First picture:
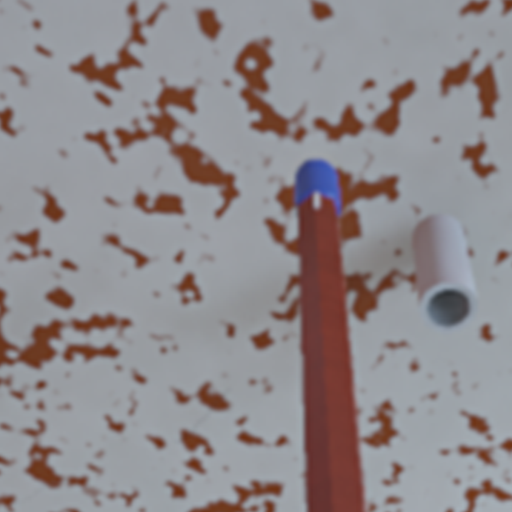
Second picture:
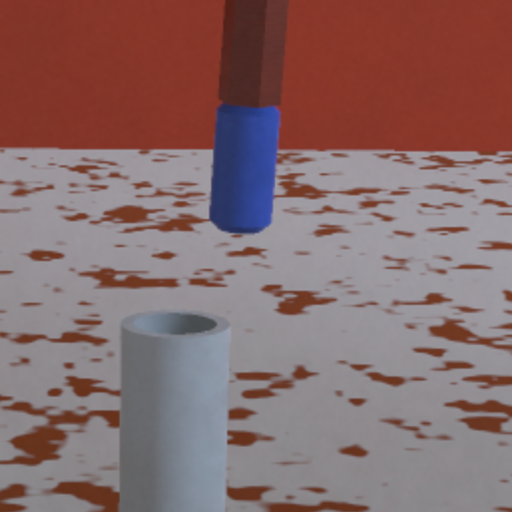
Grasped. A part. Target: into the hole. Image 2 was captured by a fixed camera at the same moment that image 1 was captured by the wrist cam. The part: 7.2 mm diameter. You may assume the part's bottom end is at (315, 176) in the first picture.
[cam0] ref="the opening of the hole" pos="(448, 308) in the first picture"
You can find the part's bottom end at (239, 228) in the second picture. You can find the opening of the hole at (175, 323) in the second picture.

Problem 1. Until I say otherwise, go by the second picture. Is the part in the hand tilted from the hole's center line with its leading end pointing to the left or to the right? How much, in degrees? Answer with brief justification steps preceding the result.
Leading end at (239, 228)
20 mm back along its center line: (252, 53)
If it were straight, that would be at (244, 52)
The difference has a component of 8.5 px to the right
At about 8.99 px/mm, that's 8.5 / 8.99 = 0.9 mm
Its rear end leans asin(0.9 / 20) = 3° that way, so its leading end points to the left
Answer: 3° left
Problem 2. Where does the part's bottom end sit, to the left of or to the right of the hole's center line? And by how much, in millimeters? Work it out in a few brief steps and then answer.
Leading end at (239, 228), hole at (175, 323)
Gap along the axis ≈ 1.9 mm
Pushed straight in, it lands at (239, 244)
Its miss has a component of 61.6 px to the right
Scale that way ≈ 9.31 px/mm
Offset = 61.6 / 9.31 = 6.6 mm
Answer: 6.6 mm right
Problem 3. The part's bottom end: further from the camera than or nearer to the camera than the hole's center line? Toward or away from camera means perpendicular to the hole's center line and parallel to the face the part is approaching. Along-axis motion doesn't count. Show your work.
The second picture: leading end at (239, 228), hole at (175, 323)
The first picture: leading end at (315, 176), hole at (448, 308)
Let g be the gap along the axis, d the offset away from the second picture's camera, and s the offset to the right in the second picture
s ≈ 6.6 mm
In the second picture it looks 10.9 mm out along the axis: 0.97 g + 0.25 d = 10.9
In the first picture it looks -25.5 mm out along the axis: 0.53 g - 0.64 d - 0.56 s = -25.5
Solving: g = 2.0 mm, d = 35.7 mm
Answer: Further
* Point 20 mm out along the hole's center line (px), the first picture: (457, 368)
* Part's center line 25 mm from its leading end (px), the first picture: (320, 243)
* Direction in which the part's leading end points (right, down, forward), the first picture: [-0.07, -0.62, 0.78]
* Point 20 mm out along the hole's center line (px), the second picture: (179, 125)
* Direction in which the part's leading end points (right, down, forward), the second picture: [-0.05, 0.94, 0.34]
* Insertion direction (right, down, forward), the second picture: [-0.01, 0.94, 0.33]
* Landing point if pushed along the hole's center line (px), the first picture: (315, 171)
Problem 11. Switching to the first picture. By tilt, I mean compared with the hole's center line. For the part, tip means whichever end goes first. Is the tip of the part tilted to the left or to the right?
The tip is tilted to the left.
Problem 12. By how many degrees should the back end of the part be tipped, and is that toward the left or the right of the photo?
2°, toward the left.
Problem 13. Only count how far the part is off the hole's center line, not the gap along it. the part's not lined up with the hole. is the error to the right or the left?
to the left
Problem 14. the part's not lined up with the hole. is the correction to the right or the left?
to the right
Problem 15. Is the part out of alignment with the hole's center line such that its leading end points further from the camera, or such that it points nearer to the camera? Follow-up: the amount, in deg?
1° further
